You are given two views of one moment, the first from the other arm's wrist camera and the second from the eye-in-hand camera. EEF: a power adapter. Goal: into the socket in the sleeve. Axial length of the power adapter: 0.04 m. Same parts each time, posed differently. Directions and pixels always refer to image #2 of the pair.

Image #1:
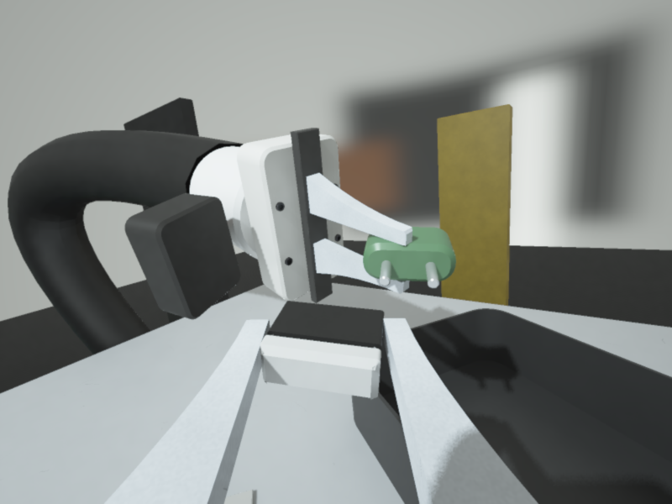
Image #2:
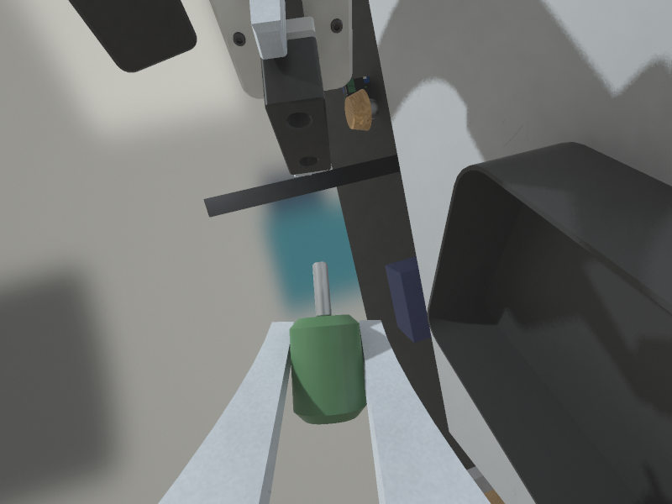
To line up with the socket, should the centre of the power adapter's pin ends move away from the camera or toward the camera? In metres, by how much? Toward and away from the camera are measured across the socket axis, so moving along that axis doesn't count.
Toward, 0.0248 m
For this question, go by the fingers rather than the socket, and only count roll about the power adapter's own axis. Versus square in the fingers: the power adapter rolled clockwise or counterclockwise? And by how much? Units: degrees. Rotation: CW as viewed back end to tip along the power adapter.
0°
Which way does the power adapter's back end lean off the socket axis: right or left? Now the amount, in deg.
Left, 3°
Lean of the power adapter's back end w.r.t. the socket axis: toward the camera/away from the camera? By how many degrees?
0°
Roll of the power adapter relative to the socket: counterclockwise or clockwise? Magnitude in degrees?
Clockwise, 3°
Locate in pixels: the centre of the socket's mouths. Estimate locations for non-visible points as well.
(304, 144)
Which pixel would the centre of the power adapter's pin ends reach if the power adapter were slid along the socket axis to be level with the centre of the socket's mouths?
(310, 185)
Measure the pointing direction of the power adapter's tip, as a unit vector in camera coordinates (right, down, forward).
[-0.08, -0.97, 0.23]

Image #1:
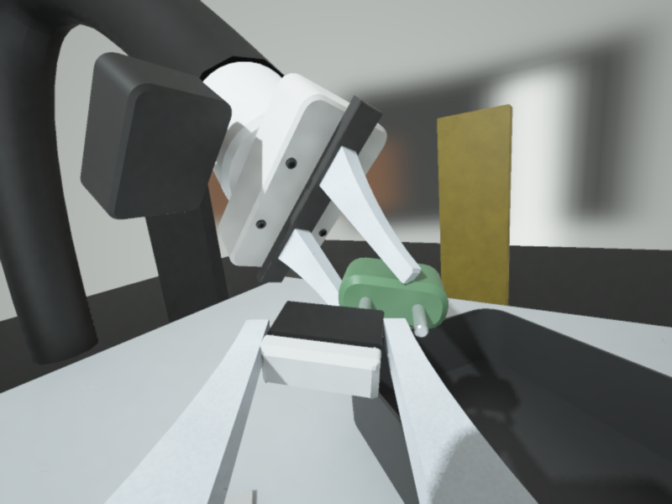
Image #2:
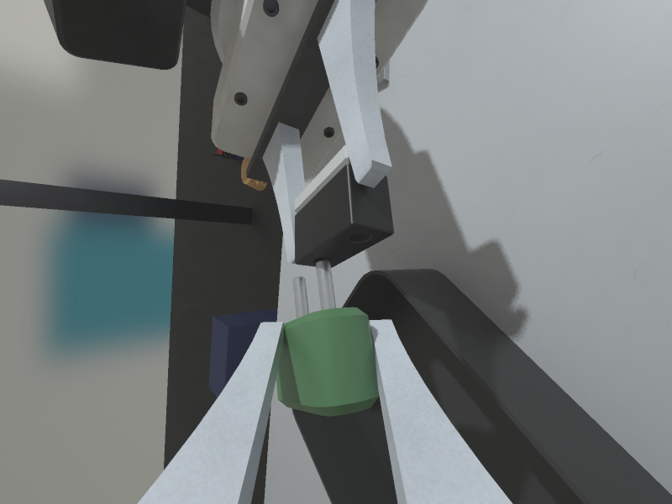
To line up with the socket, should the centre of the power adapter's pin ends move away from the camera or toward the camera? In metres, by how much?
Toward, 0.0162 m
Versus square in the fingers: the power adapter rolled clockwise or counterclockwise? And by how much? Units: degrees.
Clockwise, 28°
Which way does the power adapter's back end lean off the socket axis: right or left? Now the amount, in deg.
Right, 5°
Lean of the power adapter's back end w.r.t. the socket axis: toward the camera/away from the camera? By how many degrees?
Away, 2°
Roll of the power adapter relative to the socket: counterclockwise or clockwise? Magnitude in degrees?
Counterclockwise, 3°
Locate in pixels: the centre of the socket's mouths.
(339, 250)
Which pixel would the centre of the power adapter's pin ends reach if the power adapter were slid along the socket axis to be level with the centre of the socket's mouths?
(309, 269)
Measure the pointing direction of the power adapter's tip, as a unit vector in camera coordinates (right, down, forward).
[-0.13, -0.94, 0.30]
